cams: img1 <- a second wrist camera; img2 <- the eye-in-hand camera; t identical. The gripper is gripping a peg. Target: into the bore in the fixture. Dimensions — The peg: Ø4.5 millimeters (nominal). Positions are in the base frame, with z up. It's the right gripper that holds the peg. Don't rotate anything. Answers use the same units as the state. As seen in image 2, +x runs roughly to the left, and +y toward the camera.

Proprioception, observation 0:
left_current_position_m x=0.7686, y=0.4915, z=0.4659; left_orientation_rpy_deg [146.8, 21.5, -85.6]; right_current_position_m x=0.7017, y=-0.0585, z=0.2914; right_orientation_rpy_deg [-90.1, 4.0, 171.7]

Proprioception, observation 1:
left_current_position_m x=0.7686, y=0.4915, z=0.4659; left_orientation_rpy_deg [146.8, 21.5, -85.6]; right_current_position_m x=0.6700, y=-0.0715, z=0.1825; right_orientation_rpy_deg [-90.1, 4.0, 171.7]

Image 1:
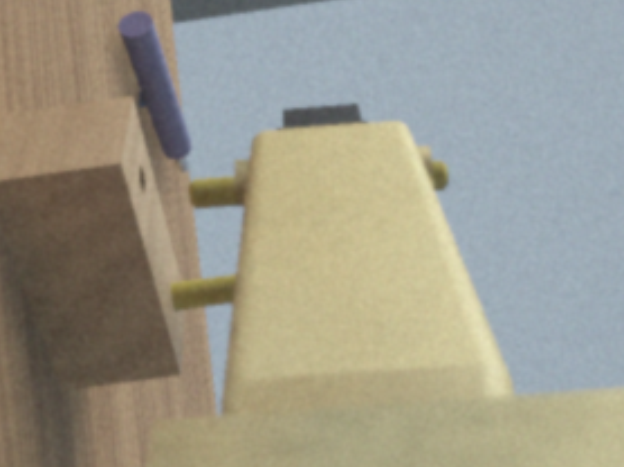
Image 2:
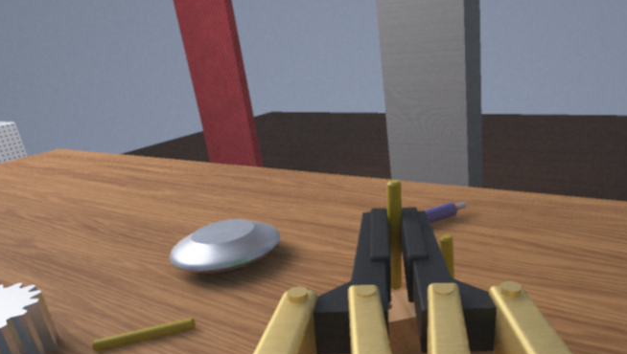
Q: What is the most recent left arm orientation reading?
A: [146.8, 21.5, -85.6]
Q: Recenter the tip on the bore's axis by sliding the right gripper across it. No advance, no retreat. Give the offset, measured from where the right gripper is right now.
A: x=0.0040, y=0.0009, z=0.0000
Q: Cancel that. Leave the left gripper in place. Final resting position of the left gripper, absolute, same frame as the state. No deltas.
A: x=0.7686, y=0.4915, z=0.4659
